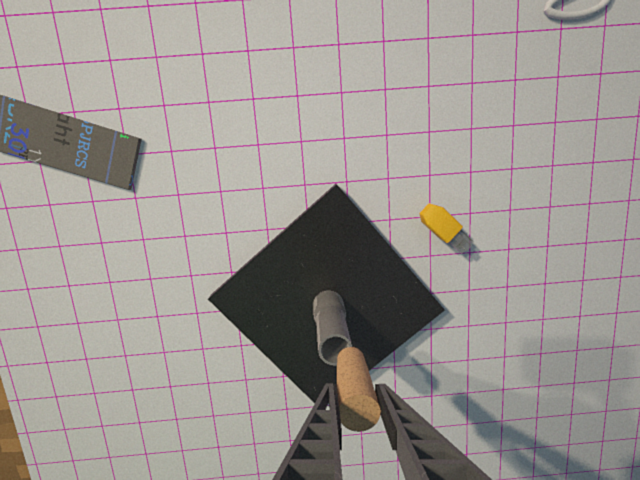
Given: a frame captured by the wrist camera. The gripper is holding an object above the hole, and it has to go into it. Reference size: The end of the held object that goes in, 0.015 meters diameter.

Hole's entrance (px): [335, 349]
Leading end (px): [350, 359]
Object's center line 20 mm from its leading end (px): [354, 384]
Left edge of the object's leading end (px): [337, 361]
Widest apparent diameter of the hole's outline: 29 px
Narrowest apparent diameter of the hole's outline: 26 px
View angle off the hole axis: 30°
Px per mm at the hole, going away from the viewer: 1.7
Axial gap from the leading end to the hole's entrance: 18.5 mm
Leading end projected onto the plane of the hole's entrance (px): [346, 340]
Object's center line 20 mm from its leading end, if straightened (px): [356, 384]

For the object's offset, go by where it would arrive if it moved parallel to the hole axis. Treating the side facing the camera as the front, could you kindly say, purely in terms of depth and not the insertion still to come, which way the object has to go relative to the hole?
Toward the back

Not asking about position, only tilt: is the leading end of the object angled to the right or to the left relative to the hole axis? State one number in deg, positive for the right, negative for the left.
2

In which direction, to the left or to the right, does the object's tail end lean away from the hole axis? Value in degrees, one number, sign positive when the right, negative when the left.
-2

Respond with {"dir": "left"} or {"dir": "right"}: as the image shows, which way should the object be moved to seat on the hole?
{"dir": "left"}
